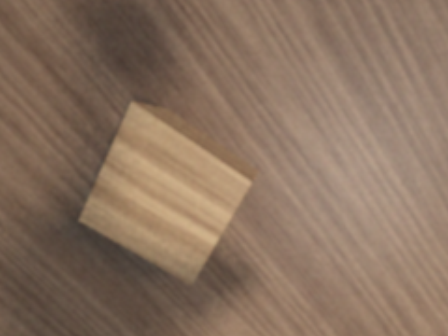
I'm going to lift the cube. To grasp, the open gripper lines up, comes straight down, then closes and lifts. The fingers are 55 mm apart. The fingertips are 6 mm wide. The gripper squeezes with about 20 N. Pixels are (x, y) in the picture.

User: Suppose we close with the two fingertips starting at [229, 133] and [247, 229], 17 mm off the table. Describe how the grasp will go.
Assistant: It slips out as the fingers close.
